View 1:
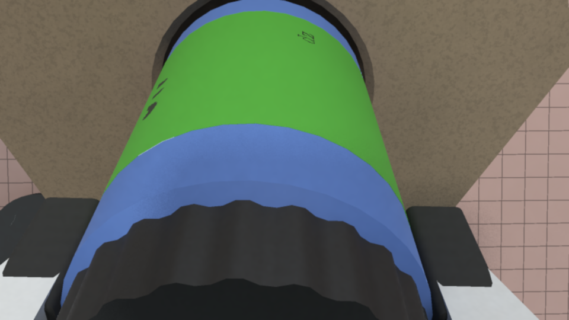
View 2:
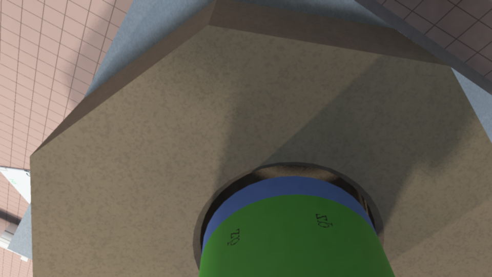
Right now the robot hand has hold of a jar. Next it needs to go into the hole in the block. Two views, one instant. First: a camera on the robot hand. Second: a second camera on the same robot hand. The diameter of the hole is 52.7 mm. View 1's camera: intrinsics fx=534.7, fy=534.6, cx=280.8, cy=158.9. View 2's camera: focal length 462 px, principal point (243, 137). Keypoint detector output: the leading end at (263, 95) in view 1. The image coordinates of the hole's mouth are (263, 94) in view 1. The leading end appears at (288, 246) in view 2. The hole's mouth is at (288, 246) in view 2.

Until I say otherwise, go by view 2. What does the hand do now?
It's lined up and straight, so slide it straight in.
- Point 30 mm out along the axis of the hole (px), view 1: (259, 157)
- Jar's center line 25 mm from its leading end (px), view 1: (259, 145)
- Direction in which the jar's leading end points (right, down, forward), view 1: [0.00, -0.54, 0.84]
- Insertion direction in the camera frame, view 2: [0.00, -0.42, 0.91]
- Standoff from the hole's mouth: 0.2 mm
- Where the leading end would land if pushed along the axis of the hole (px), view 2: (288, 246)
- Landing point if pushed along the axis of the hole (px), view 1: (263, 94)
